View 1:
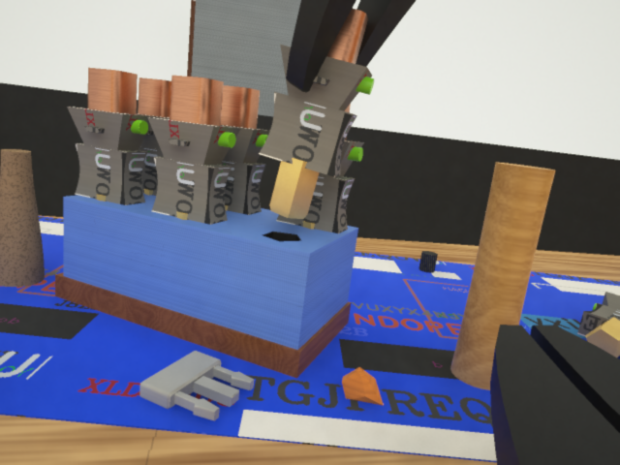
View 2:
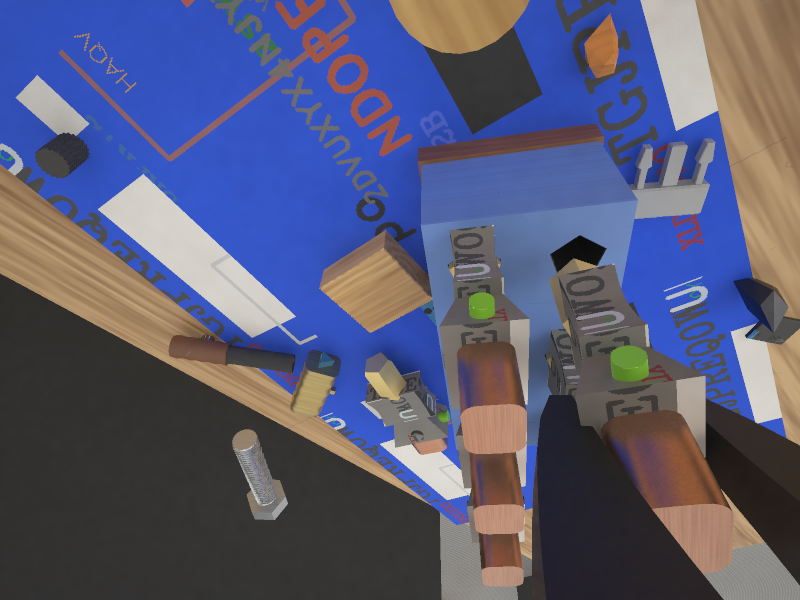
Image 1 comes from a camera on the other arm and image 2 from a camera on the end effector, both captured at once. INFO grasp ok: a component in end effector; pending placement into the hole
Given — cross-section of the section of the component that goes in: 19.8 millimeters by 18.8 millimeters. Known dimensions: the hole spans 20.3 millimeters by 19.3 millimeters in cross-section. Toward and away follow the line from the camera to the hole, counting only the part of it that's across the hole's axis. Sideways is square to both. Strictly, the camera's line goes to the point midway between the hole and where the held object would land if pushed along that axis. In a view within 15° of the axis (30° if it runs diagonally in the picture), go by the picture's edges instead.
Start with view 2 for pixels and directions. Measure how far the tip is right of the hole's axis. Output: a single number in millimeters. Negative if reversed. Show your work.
Tip at (576, 278), hole at (577, 258)
Gap along the axis ≈ 11.6 mm
Pushed straight in, it lands at (569, 259)
Its miss has a component of 7.7 px left
Scale that way ≈ 2.74 px/mm
Offset = 7.7 / 2.74 = 2.8 mm
Answer: -2.8
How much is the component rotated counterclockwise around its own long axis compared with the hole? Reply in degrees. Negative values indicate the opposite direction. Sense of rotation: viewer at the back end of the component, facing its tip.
10
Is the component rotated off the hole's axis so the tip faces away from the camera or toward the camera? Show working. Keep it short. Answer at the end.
If it were straight, the component would be seen about 43° from end-on
It's seen about 34° from end-on
Its back end leans 43 - 34 = 9° toward the camera, so its tip points away from the camera
Answer: away
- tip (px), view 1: (287, 213)
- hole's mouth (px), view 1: (282, 236)
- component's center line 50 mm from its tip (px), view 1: (312, 117)
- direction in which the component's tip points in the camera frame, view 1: [-0.27, 0.93, 0.24]
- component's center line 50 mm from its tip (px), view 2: (612, 369)
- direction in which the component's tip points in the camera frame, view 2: [0.10, -0.56, 0.82]
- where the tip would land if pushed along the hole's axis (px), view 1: (284, 235)
